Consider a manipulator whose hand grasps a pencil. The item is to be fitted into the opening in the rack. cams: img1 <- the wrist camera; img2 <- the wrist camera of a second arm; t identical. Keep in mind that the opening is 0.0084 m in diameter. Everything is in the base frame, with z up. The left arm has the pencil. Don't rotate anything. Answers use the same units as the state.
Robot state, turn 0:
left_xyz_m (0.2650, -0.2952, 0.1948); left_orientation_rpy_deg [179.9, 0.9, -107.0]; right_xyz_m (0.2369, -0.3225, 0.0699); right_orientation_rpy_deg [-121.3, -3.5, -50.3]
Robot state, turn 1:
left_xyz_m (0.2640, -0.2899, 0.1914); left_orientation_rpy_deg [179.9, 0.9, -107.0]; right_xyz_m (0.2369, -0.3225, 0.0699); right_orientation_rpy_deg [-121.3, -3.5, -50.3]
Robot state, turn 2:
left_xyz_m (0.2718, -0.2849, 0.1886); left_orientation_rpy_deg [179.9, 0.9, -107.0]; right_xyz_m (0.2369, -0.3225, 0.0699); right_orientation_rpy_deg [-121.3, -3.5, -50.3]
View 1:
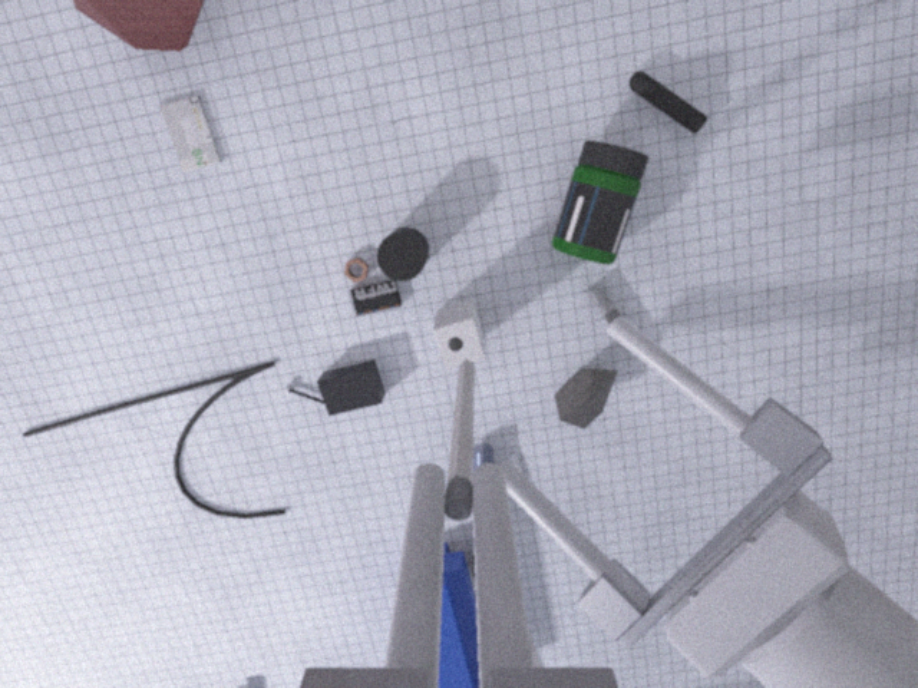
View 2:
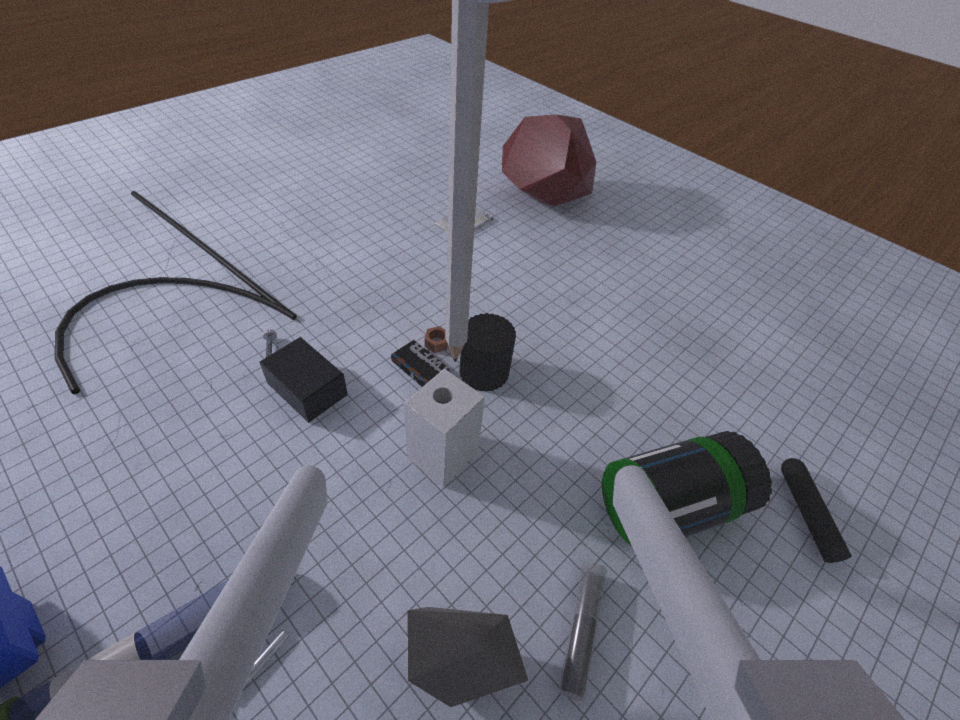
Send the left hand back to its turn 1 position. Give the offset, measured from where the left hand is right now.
(-0.0078, -0.0050, 0.0028)
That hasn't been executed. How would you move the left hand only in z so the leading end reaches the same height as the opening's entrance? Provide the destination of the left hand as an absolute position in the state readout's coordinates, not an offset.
(0.2718, -0.2849, 0.1607)
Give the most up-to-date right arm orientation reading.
[-121.3, -3.5, -50.3]
